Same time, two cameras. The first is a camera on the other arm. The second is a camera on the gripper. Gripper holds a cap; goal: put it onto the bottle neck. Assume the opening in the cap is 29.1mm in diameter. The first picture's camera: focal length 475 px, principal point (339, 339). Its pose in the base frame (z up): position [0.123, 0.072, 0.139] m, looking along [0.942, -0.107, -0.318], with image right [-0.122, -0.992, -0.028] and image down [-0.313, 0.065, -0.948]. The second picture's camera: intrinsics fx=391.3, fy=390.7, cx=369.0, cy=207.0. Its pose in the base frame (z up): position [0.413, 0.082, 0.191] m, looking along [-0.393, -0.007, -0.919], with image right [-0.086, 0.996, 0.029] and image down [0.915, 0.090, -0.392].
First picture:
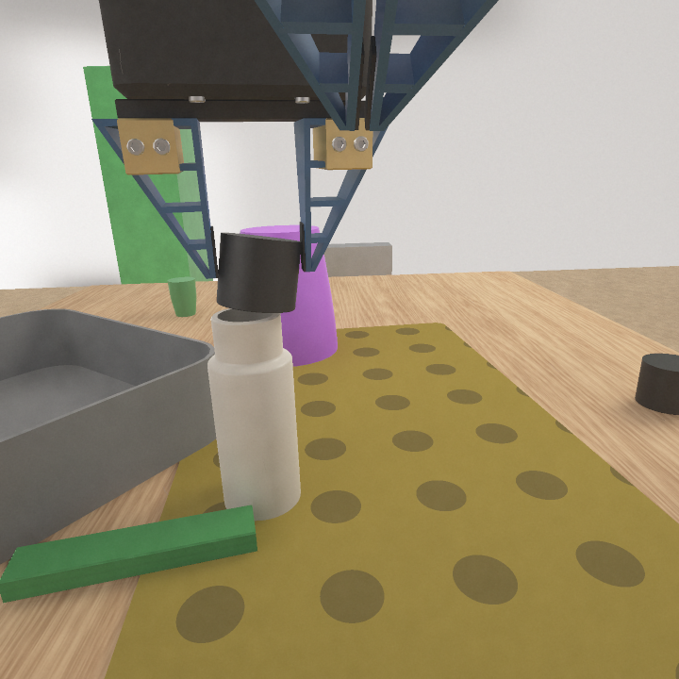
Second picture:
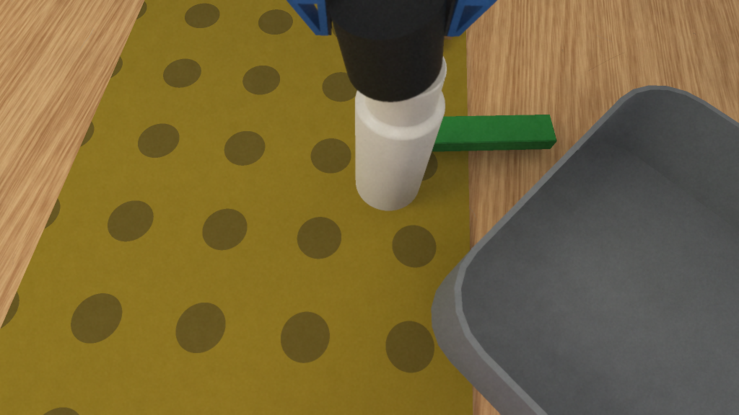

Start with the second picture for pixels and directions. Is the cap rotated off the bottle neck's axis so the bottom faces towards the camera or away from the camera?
Away
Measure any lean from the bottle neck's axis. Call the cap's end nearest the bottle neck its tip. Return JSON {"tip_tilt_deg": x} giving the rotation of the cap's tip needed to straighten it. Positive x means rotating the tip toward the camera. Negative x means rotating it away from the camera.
{"tip_tilt_deg": 5}
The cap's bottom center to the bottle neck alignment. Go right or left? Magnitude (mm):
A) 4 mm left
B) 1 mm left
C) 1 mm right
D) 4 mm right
D
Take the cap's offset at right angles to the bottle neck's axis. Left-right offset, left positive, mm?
4 mm
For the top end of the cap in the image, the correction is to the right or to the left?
right
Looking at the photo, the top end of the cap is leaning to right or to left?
left
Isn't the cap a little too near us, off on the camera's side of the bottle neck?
Yes
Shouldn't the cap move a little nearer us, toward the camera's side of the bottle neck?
No
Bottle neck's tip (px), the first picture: (246, 313)
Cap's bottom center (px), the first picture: (256, 305)
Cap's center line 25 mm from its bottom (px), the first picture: (261, 243)
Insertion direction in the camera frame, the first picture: [0.03, 0.95, 0.32]
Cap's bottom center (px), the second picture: (393, 61)
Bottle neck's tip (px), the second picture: (406, 64)
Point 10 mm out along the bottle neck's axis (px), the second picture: (409, 41)
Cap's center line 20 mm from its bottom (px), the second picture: (388, 14)
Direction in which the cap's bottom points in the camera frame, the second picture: [0.13, 0.33, 0.93]
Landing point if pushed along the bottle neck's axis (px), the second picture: (393, 67)
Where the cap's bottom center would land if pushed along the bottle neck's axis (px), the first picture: (256, 312)
